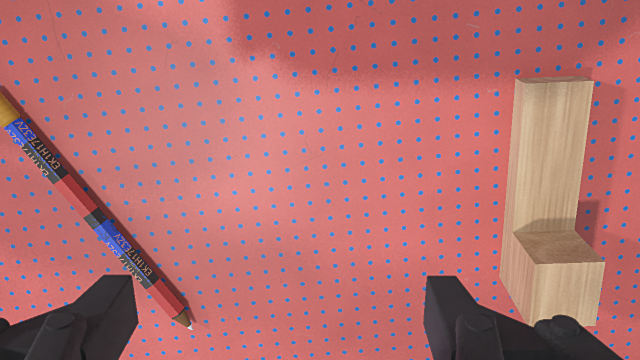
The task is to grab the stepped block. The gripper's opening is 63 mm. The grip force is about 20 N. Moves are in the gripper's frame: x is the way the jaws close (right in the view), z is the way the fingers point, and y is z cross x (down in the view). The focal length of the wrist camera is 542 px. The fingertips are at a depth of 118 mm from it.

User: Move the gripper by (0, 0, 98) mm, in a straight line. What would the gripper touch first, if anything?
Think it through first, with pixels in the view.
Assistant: Path of the gripper's tip: (279, 300) to (299, 158)
Height above the table: 124 mm to 27 mm
Nothing is in the way.
Answer: Nothing

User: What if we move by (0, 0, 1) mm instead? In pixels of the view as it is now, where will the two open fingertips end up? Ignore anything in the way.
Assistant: (137, 297) and (423, 297)

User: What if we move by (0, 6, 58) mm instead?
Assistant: (196, 216) and (392, 216)

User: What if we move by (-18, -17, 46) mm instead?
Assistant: (119, 159) and (339, 159)

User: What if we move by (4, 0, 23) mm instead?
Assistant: (181, 249) and (425, 249)

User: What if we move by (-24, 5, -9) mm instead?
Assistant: (6, 345) and (311, 346)

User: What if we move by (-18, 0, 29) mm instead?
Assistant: (103, 238) and (337, 239)
